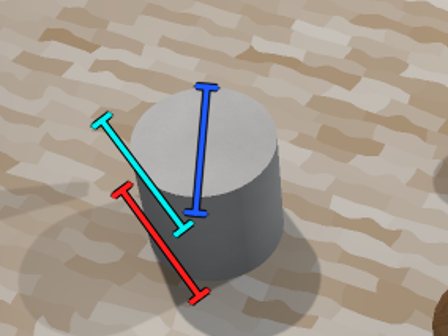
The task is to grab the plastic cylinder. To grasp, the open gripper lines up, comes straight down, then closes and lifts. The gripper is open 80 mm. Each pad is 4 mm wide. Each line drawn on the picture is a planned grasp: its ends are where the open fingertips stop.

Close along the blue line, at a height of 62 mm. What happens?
It's held firmly, and lifts cleanly.
